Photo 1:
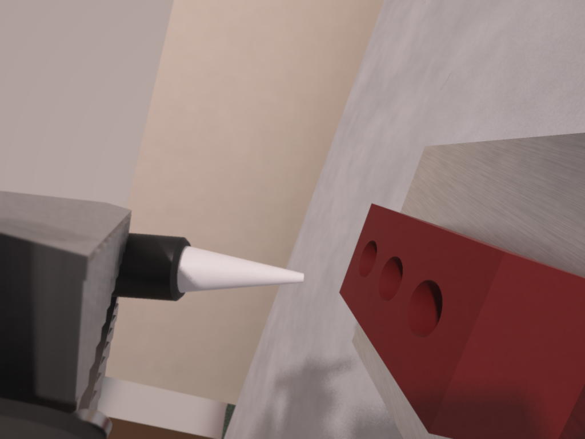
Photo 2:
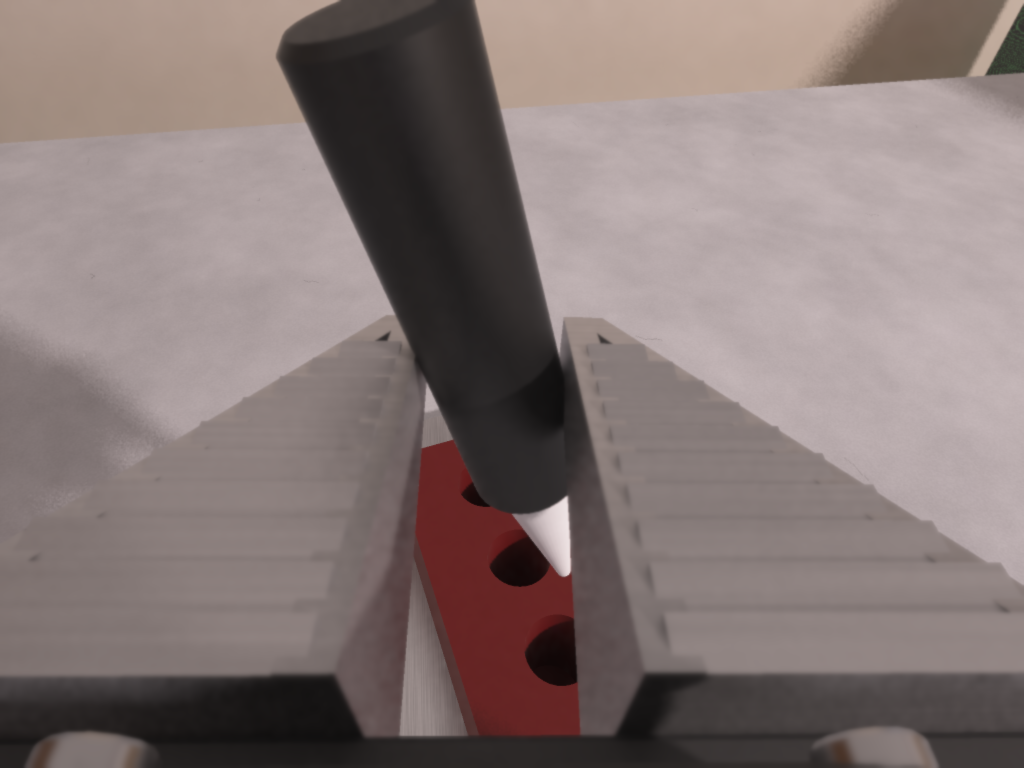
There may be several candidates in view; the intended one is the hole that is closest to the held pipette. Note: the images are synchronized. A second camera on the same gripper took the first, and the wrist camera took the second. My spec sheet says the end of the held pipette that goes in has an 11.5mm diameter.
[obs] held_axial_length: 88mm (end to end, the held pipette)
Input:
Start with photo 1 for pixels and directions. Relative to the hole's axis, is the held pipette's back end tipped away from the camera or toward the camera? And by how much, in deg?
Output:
Away, 9 degrees

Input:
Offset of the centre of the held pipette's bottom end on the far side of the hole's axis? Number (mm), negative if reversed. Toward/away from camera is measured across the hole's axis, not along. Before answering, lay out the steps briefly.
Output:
Photo 1: tip at (303, 278), hole at (423, 307)
Photo 2: tip at (563, 570), hole at (559, 648)
Let g be the gap along the axis, d the offset away from photo 1's camera, and s the offset downward in photo 1
s ≈ 1.2 mm
In photo 1 it looks 28.6 mm out along the axis: 0.85 g + 0.53 d = 28.6
In photo 2 it looks -2.0 mm across the axis (right is positive): -0.79 d - 0.61 s = -2.0
Solving: g = 32.6 mm, d = 1.6 mm
=> 1.6

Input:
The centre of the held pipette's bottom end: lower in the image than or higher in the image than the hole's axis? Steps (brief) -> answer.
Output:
Tip at (303, 278), hole at (423, 307)
Gap along the axis ≈ 32.8 mm
Pushed straight in, it lands at (419, 311)
Its miss has a component of 4.7 px down in the image
Scale that way ≈ 3.85 px/mm
Offset = 4.7 / 3.85 = 1.2 mm
=> Lower

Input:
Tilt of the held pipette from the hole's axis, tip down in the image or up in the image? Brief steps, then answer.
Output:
Tip at (303, 278)
30 mm back along its center line: (183, 268)
If it were straight, that would be at (184, 243)
The difference has a component of 25.3 px down in the image
At about 4.19 px/mm, that's 25.3 / 4.19 = 6.0 mm
Its back end leans asin(6.0 / 30) = 12° that way, so its tip points up in the image
=> Up
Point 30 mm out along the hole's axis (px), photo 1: (316, 276)
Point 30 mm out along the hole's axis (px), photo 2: (573, 581)
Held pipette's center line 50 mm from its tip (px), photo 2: (493, 368)
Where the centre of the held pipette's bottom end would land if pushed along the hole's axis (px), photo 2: (550, 646)

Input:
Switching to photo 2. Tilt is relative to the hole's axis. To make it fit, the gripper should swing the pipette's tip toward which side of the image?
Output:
Left

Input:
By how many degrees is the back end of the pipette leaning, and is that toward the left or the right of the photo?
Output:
14°, toward the left.

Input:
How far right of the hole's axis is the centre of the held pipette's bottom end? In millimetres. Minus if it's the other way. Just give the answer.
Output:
-2.0

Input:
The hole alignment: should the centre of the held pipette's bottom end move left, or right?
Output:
Right
